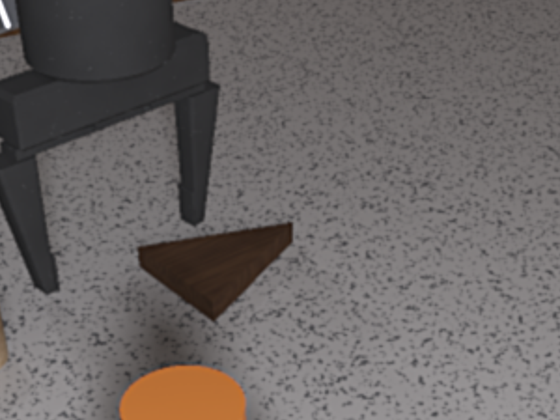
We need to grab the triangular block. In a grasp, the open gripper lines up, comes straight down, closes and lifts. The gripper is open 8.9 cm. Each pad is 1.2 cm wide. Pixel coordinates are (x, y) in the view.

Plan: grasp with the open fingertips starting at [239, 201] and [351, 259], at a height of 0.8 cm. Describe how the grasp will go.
It's held firmly, and lifts cleanly.
